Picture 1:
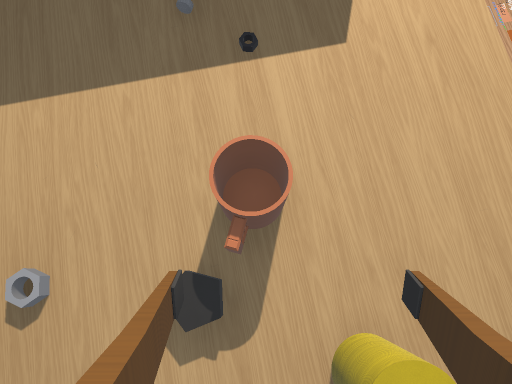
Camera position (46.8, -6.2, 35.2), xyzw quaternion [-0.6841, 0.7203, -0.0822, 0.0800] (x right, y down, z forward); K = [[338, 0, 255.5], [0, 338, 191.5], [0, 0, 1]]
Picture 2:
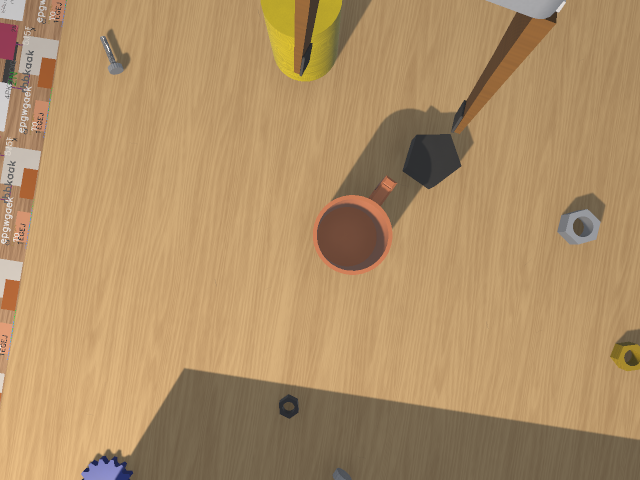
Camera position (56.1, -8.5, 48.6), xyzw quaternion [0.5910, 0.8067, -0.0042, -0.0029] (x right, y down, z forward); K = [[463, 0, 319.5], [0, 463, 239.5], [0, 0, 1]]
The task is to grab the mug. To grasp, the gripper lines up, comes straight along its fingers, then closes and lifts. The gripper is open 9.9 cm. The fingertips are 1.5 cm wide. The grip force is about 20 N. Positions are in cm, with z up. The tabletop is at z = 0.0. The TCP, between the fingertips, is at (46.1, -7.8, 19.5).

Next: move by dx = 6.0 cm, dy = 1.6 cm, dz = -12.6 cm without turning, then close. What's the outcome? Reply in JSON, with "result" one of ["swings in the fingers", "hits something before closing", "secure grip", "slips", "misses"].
{"result": "secure grip"}
